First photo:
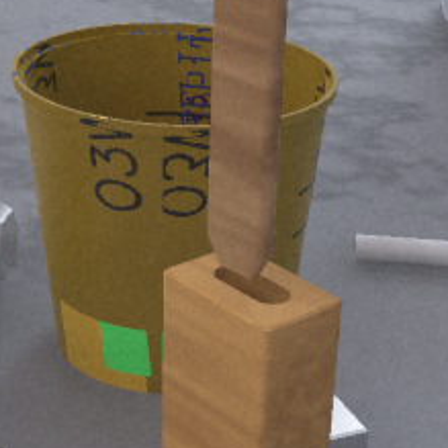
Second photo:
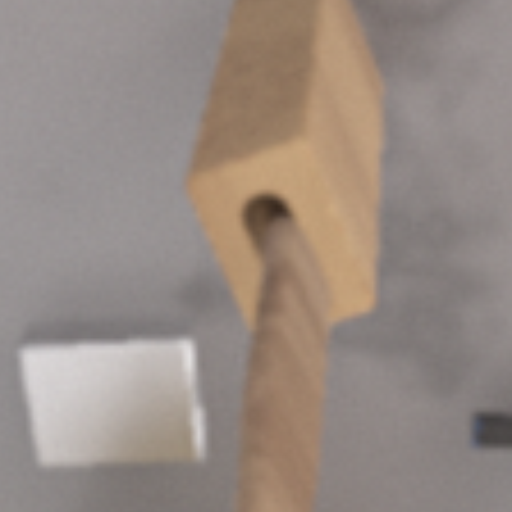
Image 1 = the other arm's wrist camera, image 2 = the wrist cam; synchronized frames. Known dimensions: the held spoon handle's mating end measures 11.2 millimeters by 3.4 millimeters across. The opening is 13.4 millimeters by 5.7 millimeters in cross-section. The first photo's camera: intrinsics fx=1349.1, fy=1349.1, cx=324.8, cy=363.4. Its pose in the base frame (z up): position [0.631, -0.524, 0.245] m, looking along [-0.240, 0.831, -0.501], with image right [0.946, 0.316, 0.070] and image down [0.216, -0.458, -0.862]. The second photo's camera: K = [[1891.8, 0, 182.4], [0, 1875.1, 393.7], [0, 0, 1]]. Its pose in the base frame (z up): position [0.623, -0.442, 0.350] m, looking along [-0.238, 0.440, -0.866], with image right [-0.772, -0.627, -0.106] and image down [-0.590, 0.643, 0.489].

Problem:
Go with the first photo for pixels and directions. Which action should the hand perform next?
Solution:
Twist the held spoon handle 3.9° clockwise, as seen from its rear end. Move the held spoon handle 1.9 mm to the right and 2.2 mm away from the viewer. Then push it straight in.
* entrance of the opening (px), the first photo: (252, 284)
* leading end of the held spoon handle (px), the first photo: (238, 269)
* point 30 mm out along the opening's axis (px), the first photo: (262, 73)
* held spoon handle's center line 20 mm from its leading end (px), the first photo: (244, 130)
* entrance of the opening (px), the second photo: (279, 246)
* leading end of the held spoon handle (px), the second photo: (301, 247)
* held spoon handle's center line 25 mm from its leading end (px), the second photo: (290, 350)
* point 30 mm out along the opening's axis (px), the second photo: (260, 375)
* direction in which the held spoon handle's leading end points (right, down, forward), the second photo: [0.10, -0.47, 0.88]
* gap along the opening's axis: 3.3 mm
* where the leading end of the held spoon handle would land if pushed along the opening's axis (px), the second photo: (303, 235)
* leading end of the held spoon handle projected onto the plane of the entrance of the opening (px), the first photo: (237, 290)
